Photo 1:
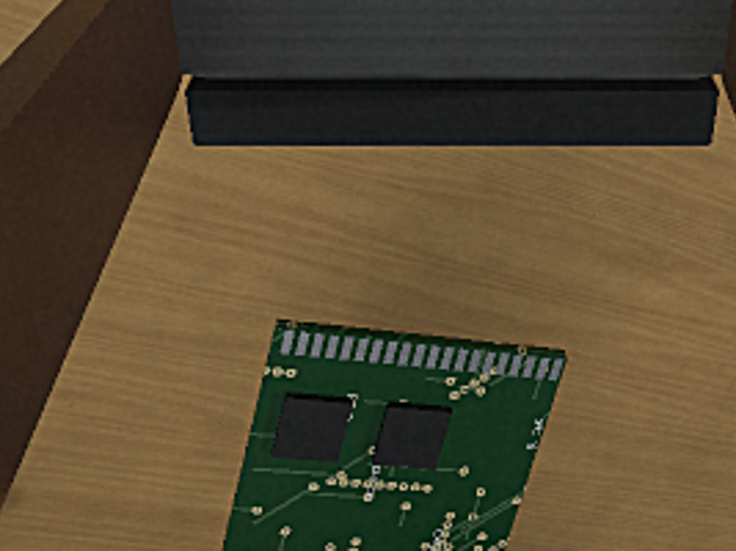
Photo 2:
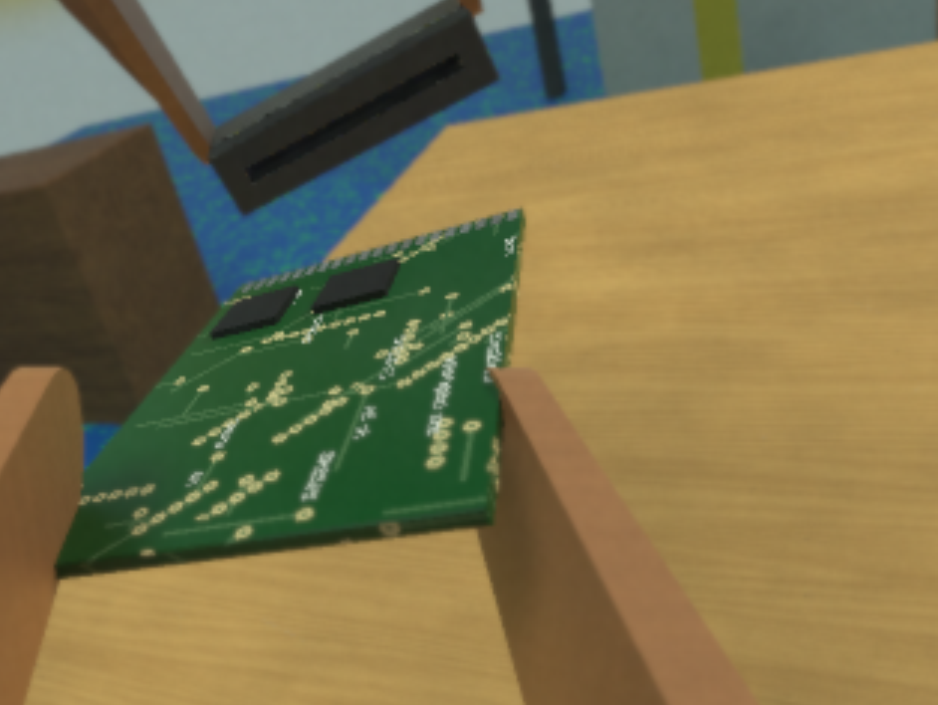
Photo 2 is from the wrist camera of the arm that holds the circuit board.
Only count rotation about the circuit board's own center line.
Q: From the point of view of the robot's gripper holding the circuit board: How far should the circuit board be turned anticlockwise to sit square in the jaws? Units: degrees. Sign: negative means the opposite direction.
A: -22
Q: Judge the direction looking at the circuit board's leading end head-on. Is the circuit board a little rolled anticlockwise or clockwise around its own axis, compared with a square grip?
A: clockwise
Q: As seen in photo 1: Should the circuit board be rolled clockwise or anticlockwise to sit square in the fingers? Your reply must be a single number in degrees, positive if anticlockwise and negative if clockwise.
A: 22
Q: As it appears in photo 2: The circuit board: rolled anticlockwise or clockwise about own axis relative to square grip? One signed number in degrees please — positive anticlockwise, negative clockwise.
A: 22
